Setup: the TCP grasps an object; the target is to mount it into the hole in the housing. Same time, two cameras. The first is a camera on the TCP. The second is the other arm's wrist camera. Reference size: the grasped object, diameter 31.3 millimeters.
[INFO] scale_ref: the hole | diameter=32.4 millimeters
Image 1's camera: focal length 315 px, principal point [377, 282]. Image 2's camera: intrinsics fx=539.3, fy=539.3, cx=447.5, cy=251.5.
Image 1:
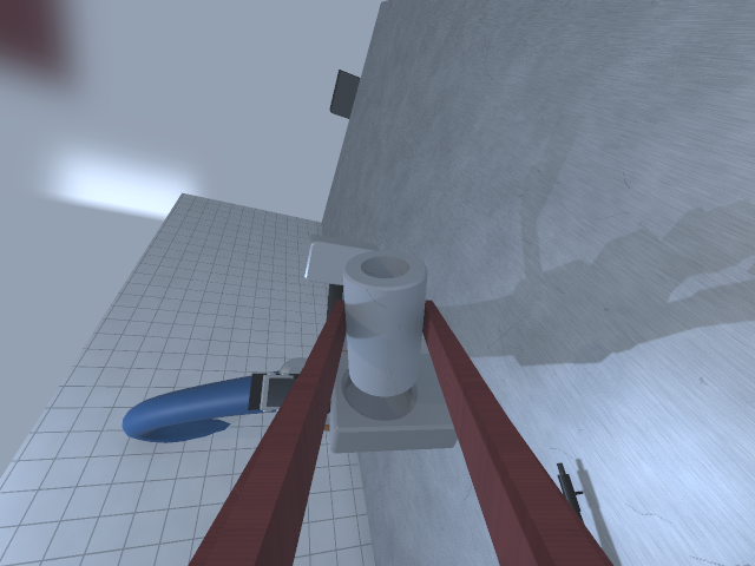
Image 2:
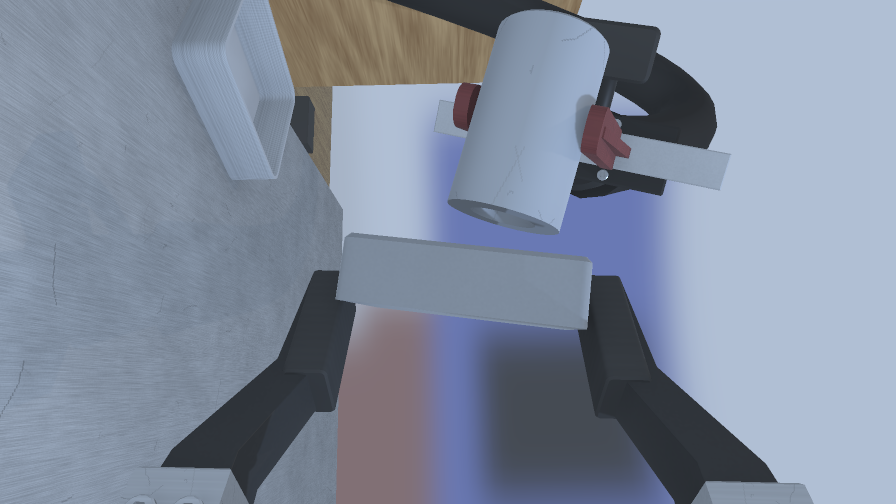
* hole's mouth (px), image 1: [379, 386]
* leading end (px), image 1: [383, 368]
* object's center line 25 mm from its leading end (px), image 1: [384, 324]
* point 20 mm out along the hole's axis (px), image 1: [388, 355]
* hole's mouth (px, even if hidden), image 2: [496, 260]
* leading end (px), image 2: [502, 217]
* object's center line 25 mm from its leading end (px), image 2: [527, 131]
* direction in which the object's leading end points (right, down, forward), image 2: [-0.28, 0.96, -0.07]
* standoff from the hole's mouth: 0.0116 m
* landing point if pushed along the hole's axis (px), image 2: [497, 260]
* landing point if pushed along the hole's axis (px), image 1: [379, 385]

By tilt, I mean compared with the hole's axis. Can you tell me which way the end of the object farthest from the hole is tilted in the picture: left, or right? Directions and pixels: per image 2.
Right

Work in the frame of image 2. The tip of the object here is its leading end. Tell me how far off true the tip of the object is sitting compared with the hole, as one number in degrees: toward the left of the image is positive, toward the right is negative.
10°

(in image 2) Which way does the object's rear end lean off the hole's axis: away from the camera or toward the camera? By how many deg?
3° toward

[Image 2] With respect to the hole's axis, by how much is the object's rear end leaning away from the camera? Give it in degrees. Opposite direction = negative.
-3

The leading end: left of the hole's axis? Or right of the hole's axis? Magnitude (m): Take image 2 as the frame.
0.0003 m right

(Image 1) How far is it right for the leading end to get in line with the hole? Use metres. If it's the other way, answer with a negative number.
0.0004
